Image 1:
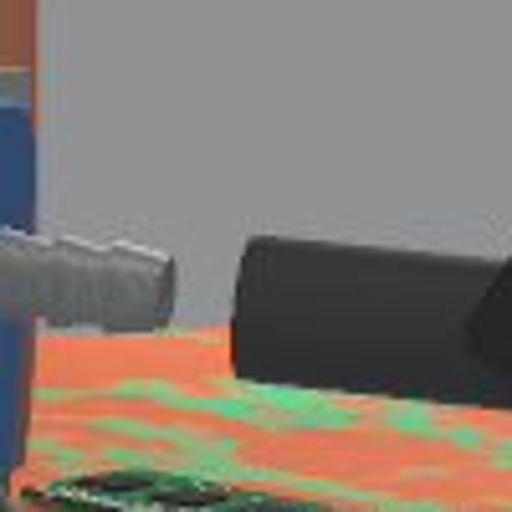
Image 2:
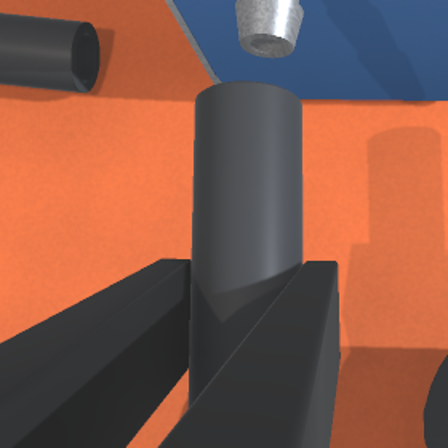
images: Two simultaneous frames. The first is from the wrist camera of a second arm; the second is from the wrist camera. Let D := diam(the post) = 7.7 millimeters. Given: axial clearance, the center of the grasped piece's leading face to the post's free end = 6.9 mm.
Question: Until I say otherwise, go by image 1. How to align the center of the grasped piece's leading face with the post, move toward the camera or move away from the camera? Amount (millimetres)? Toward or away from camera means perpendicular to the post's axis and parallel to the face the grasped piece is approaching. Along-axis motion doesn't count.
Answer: away, 1.6 mm
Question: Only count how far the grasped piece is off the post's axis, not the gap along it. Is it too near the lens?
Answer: Yes
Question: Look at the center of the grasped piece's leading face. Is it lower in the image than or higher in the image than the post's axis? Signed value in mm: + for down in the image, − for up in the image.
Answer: +0.3
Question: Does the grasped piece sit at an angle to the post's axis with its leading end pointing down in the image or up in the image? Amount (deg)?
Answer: down, 0.6°
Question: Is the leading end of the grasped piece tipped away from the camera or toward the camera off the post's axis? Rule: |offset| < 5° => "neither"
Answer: neither
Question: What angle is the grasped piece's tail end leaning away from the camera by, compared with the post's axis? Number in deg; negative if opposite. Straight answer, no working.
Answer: +3.5
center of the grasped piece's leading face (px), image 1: (244, 307)
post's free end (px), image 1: (166, 294)
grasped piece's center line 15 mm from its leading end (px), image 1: (433, 327)
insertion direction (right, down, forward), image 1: [-0.93, -0.13, 0.34]
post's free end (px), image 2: (267, 46)
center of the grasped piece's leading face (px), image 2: (249, 102)
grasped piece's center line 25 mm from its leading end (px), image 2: (247, 320)
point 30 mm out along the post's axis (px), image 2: (248, 303)
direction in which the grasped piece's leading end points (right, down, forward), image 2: [-0.05, -0.97, 0.25]
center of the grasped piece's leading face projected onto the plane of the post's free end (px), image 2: (253, 46)
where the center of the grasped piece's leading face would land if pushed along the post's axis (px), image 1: (161, 297)
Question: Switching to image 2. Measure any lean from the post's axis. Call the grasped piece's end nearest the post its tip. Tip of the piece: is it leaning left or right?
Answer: Left.
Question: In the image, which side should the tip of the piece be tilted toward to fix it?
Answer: Right
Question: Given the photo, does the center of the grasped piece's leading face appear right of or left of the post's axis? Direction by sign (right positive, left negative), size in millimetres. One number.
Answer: -1.5
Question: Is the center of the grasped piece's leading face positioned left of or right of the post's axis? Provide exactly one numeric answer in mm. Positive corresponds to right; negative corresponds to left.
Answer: -1.5
